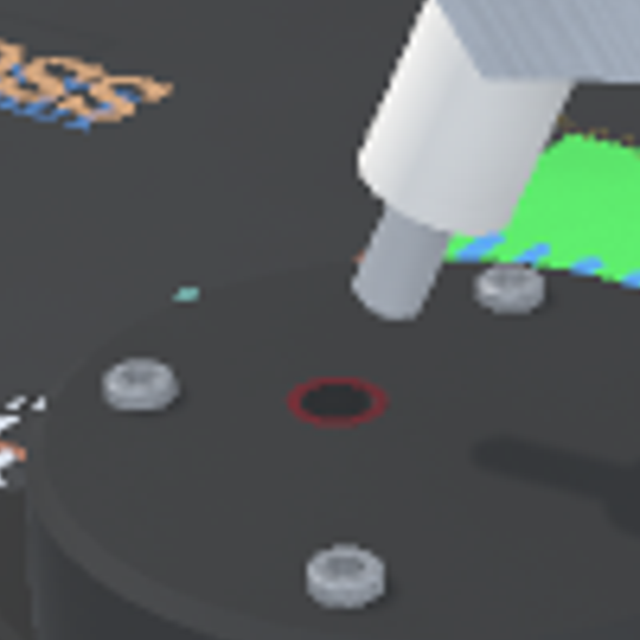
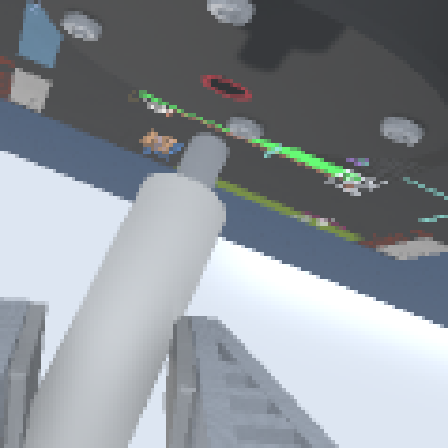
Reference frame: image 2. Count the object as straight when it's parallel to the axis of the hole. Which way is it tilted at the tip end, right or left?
right
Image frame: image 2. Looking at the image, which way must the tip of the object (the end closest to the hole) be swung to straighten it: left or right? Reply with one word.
left
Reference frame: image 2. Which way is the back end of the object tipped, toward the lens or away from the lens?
Toward the lens
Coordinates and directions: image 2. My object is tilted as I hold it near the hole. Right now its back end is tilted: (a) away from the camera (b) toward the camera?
b
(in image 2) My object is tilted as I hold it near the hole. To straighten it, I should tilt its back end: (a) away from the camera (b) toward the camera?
a
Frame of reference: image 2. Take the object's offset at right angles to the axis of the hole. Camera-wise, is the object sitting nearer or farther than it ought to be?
nearer
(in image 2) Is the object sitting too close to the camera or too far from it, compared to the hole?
Too close
